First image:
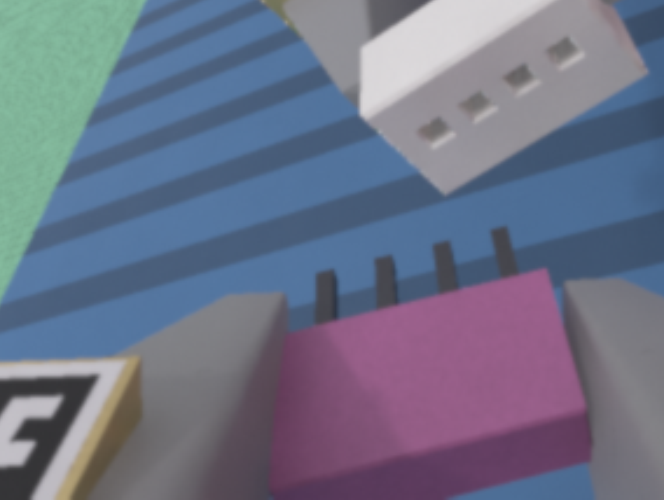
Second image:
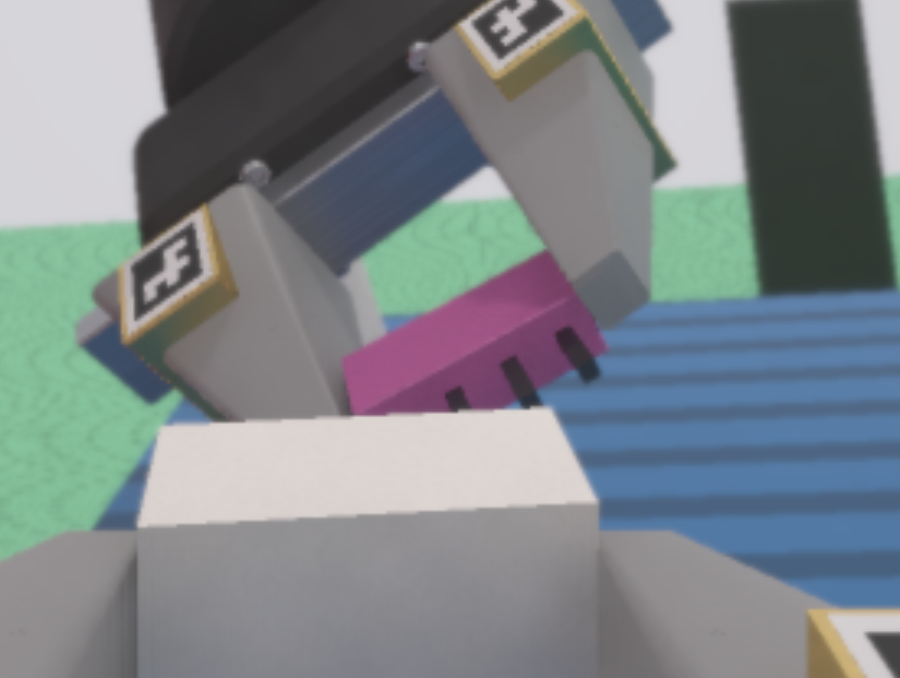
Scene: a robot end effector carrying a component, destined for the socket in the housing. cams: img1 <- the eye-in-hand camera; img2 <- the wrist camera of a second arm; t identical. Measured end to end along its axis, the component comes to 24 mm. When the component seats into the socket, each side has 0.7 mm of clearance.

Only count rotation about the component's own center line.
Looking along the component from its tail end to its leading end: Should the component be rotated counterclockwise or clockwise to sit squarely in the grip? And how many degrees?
10 degrees clockwise

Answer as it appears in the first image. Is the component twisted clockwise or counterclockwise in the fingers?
counterclockwise
